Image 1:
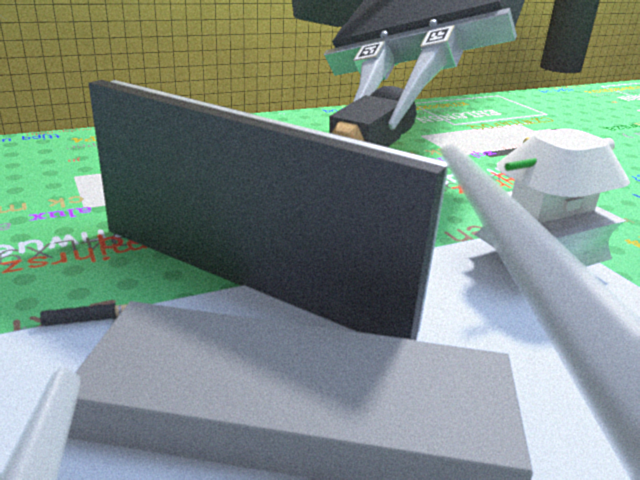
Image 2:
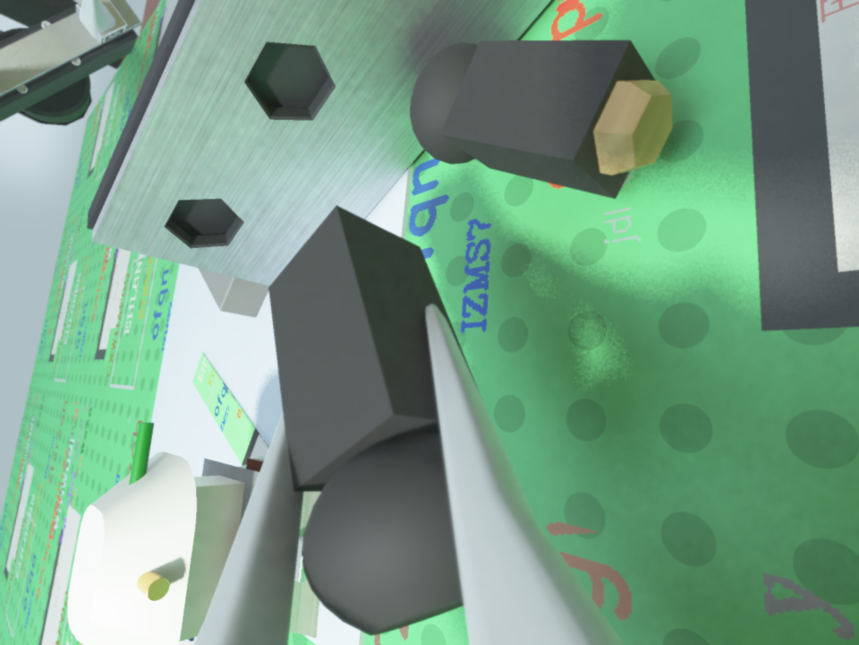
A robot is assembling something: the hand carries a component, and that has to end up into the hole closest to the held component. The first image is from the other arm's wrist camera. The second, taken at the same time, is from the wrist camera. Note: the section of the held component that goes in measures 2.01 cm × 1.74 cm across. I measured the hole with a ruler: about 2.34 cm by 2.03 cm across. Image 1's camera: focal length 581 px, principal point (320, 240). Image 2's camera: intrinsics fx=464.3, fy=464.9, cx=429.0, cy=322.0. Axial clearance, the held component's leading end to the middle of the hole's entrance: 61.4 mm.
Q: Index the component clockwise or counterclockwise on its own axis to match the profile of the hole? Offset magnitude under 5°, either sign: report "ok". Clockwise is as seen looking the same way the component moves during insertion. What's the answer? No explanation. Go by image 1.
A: ok
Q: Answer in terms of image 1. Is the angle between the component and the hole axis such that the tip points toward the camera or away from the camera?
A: away
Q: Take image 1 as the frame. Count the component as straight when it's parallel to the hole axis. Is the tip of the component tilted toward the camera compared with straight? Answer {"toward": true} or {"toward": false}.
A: {"toward": false}
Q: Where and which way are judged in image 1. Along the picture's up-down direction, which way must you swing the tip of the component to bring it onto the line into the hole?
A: Upward
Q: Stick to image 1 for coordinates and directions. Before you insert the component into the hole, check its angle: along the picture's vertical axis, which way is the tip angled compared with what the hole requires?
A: Down
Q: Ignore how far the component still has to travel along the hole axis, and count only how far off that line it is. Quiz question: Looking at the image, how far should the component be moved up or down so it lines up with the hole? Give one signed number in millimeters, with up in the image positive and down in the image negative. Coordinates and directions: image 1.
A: +0.8 mm
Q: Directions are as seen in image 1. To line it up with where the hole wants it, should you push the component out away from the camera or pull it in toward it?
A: Push out
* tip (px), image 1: (341, 143)
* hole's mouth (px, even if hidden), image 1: (271, 178)
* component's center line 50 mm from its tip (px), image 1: (383, 115)
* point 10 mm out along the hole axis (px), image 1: (284, 171)
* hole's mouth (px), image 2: (291, 84)
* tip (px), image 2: (339, 243)
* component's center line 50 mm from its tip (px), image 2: (397, 466)
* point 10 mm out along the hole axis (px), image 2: (298, 104)
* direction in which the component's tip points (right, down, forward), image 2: [-0.29, -0.78, 0.55]
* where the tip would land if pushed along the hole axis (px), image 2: (290, 88)
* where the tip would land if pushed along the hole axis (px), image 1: (273, 179)
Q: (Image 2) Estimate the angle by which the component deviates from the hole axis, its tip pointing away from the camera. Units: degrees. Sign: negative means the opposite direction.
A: 3
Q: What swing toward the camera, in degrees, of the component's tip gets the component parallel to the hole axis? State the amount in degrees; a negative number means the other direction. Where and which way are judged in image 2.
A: 3
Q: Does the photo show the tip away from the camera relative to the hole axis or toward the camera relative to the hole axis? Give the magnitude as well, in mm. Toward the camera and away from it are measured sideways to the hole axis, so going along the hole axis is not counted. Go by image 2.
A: away, 0.9 mm
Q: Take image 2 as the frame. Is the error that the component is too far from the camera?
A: Yes
